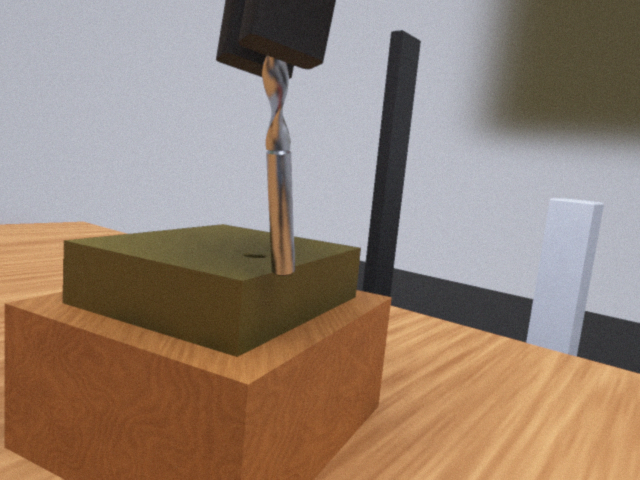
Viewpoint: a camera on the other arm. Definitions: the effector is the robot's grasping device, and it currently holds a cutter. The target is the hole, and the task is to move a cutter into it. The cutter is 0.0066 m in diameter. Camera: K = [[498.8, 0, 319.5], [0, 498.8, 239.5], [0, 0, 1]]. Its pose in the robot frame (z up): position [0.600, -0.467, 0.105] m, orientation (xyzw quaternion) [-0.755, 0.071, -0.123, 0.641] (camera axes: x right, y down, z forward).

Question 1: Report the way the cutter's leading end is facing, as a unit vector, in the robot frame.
[0.15, 0.16, -0.97]

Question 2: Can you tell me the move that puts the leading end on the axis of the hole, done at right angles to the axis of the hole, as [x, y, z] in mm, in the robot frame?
[-3.4, 31.7, 0.0]

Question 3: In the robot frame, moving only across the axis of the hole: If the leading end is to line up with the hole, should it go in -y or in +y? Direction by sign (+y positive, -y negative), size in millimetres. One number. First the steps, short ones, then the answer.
Move right ≈ -9.1 mm, along [0.98, -0.18, 0.00]
Move away from the camera ≈ 30.6 mm, along [0.18, 0.98, 0.00]
y: -9.1 × -0.18 + 30.6 × 0.98 = 31.6 mm
Final answer: 31.6

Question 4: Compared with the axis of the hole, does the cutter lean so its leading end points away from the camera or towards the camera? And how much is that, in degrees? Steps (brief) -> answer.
If it were straight, the cutter would be seen about 77° from end-on
It's seen about 66° from end-on
Its top leans 77 - 66 = 11° towards the camera, so its leading end points away from the camera
Final answer: Away, 11°

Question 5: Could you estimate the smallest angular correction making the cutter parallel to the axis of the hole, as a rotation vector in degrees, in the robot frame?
[-9, 9, 0]

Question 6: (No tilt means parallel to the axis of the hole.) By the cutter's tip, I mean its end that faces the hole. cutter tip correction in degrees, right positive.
-7

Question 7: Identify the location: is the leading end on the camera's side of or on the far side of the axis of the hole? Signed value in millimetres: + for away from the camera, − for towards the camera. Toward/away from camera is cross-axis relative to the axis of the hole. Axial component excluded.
-30.6

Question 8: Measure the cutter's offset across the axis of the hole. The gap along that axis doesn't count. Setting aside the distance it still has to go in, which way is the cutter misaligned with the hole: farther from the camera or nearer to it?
Nearer

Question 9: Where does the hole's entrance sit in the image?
(254, 255)

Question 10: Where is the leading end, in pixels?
(283, 272)

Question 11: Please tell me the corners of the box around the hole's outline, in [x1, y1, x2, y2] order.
[243, 253, 266, 257]

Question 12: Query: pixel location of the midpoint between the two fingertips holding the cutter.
(267, 61)

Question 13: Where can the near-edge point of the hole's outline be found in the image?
(254, 257)

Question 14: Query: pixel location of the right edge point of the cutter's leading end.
(292, 271)

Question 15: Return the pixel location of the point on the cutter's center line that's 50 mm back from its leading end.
(276, 87)

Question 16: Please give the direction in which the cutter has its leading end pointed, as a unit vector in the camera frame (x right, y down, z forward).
[0.01, 0.94, 0.34]

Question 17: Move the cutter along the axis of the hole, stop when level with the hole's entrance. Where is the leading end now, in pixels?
(282, 278)
